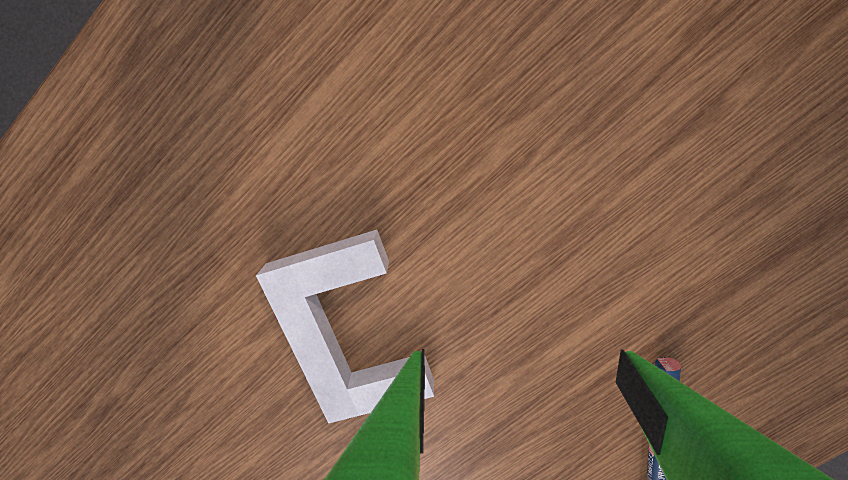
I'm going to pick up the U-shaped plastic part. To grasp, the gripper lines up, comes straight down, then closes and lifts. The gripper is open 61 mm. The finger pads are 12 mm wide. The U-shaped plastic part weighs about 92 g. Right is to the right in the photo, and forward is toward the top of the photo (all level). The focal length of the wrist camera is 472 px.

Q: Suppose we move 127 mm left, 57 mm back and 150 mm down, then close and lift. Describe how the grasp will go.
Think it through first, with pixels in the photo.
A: Open fingertips: (236, 300) and (328, 300)
Their height above the table: 9 mm
Way in: clear.
The fingers overlap it by 10 mm from their tips.
Width at the pads: 29 mm
Once gripped, the pads press on it about 20° from head-on.
Weight: about 92 g
Center of mass: (339, 334), 37 mm horizontally from the middle of where it's gripped
The pads can hold that.
Answer: It's held firmly, and lifts cleanly.

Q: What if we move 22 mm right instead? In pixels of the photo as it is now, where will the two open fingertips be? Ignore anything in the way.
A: (492, 366) and (686, 366)

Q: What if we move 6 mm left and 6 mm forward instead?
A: (406, 349) and (602, 349)

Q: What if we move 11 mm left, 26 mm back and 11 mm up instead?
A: (387, 456) and (582, 457)

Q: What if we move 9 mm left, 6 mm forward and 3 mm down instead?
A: (397, 342) and (588, 342)
